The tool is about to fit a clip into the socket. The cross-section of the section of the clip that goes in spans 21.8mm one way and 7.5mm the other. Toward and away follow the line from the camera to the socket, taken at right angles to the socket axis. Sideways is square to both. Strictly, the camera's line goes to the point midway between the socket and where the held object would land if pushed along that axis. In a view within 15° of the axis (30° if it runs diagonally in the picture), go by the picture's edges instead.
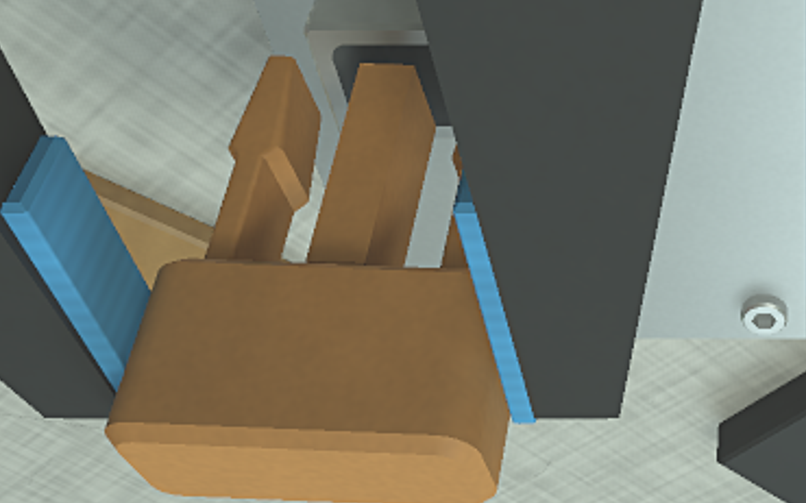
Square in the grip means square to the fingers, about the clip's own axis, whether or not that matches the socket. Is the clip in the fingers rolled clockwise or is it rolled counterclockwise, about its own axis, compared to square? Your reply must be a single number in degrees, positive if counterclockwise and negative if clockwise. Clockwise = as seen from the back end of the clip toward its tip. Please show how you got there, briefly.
Across its tip, its midline runs from [282, 87] to [518, 96]
Square in the fingers, that would run from [282, 87] to [518, 96]
So it's rolled about 0°
So: 0

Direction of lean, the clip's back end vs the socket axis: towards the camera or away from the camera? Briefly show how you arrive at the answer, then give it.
If it were straight, the clip would be seen about 41° from end-on
It's seen about 51° from end-on
Its back end leans 51 - 41 = 10° away from the camera, so its tip points towards the camera
So: away

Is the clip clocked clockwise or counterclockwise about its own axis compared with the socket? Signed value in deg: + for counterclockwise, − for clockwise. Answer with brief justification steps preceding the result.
Across its tip, its midline runs from [282, 87] to [518, 96]
Matched to the socket, that would run from [283, 88] to [518, 95]
So it's rolled about 0°
So: 0
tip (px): [400, 92]
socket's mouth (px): [477, 86]
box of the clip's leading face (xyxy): [266, 55, 526, 126]
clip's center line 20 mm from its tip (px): [349, 293]
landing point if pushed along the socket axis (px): [403, 82]
